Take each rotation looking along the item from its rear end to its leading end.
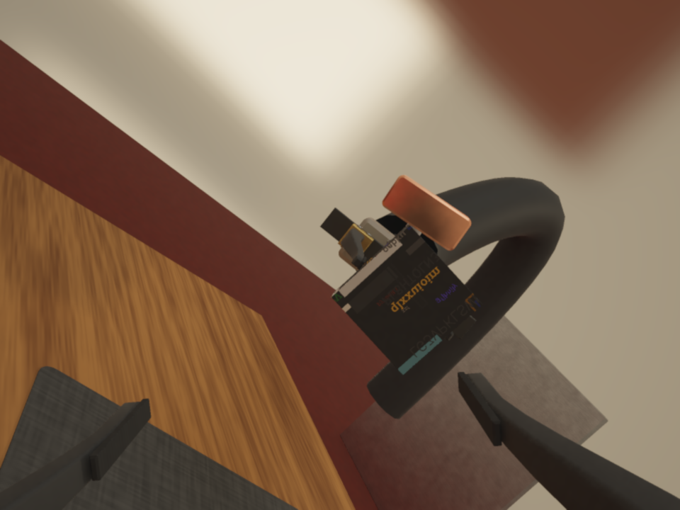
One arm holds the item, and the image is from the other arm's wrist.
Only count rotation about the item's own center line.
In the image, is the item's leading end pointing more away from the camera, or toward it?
toward

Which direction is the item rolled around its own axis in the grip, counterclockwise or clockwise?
counterclockwise

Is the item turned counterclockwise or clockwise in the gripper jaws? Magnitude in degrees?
9° counterclockwise
